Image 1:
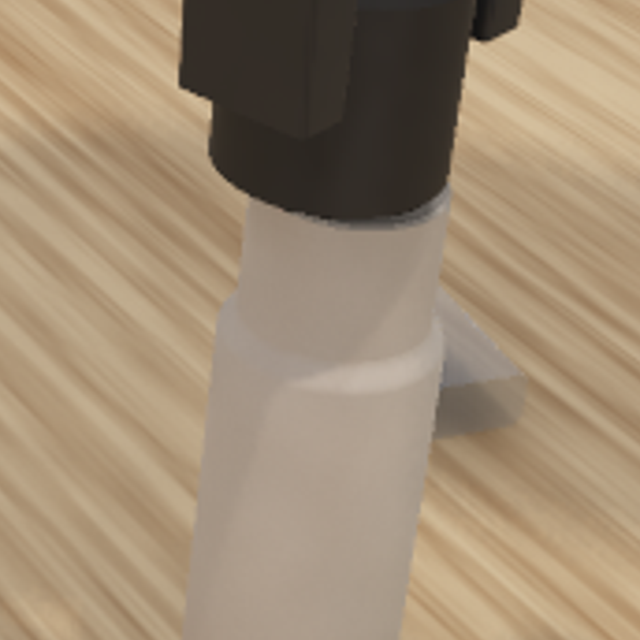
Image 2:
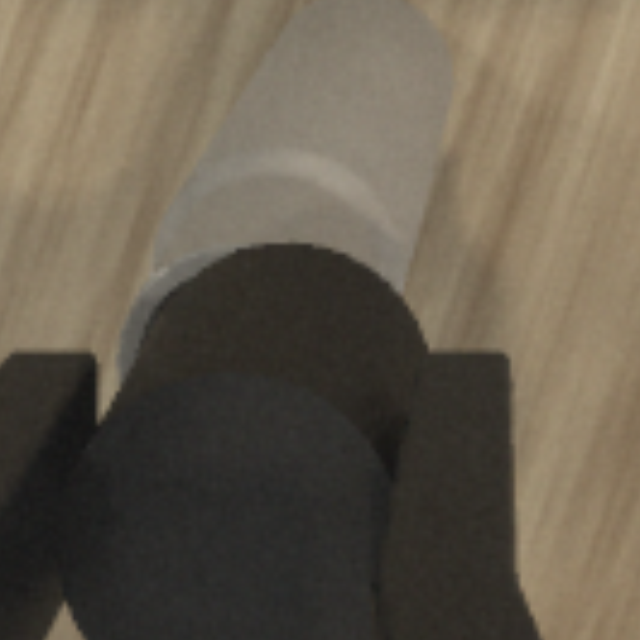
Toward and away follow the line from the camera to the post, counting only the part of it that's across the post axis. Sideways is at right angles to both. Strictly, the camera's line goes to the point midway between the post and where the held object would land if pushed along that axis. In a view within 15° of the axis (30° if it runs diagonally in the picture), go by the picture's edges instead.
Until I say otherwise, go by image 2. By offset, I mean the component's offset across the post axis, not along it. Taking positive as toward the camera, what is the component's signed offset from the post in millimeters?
+2.1 mm

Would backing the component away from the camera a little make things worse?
No

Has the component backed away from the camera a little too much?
No

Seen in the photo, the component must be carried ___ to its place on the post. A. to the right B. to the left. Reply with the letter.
B

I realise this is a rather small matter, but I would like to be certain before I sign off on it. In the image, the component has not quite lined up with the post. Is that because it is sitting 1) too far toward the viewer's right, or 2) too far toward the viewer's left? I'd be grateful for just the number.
1

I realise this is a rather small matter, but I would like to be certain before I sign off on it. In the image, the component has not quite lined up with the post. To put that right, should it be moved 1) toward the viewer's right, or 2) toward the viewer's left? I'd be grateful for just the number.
2
